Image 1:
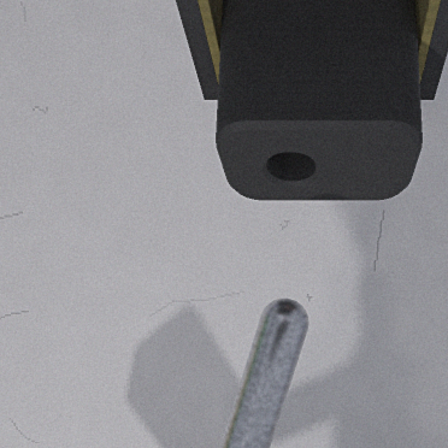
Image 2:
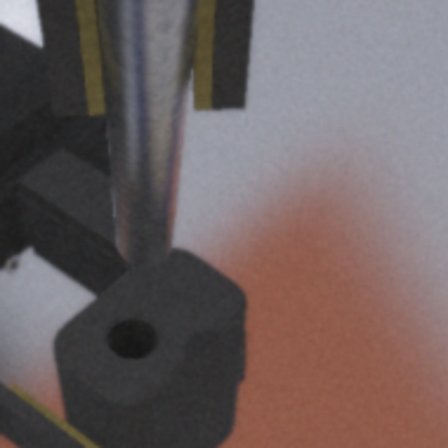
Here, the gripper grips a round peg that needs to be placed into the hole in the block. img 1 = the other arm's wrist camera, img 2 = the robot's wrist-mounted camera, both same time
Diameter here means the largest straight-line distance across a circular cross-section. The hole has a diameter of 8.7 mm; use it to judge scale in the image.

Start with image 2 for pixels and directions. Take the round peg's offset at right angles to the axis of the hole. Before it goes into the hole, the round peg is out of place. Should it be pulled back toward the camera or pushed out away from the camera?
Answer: Pushed out

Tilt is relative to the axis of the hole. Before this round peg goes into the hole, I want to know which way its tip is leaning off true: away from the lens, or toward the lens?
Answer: Away from the lens

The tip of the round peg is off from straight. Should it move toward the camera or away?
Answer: toward

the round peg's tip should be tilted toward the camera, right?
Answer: yes

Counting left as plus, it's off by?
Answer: -2.6 mm
